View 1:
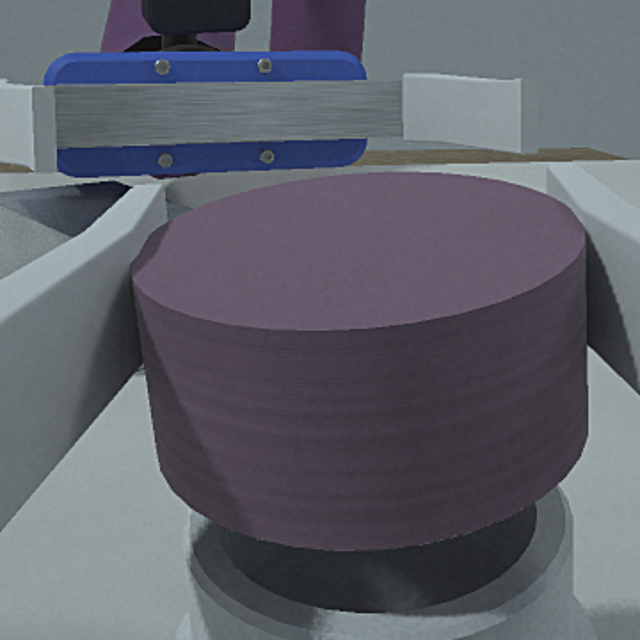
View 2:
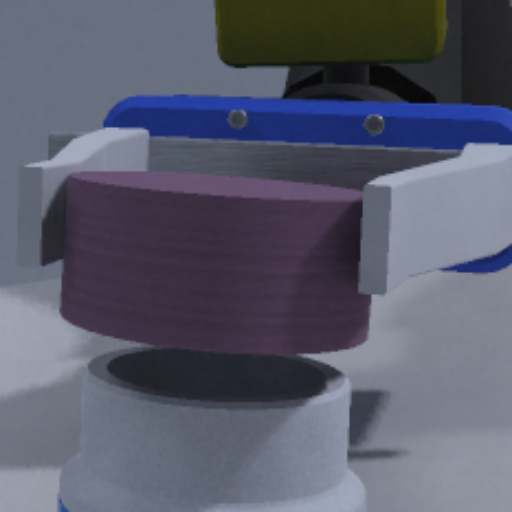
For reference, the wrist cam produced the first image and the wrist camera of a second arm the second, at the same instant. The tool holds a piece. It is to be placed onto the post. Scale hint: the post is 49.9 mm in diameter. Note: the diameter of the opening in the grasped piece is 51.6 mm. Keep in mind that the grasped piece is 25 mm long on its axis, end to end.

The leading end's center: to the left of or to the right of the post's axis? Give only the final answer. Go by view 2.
left

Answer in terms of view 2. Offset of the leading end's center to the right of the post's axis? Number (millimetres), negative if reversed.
-1.0

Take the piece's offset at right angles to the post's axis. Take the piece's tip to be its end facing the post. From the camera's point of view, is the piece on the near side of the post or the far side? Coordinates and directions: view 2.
The near side.

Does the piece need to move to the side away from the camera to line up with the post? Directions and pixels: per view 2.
Yes

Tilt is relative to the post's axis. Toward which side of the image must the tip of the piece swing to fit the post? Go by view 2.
Right

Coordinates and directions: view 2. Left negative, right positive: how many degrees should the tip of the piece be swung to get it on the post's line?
2°
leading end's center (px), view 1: (370, 415)
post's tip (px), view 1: (375, 504)
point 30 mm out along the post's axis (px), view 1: (365, 286)
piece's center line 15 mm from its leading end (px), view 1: (361, 310)
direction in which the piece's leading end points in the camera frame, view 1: [0.08, 0.96, 0.26]
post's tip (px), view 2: (215, 370)
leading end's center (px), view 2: (212, 323)
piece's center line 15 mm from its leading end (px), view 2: (218, 241)
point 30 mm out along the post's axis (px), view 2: (222, 210)
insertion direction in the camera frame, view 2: [-0.03, 1.00, 0.09]
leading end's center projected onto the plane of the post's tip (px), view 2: (210, 376)
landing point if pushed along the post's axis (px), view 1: (373, 482)
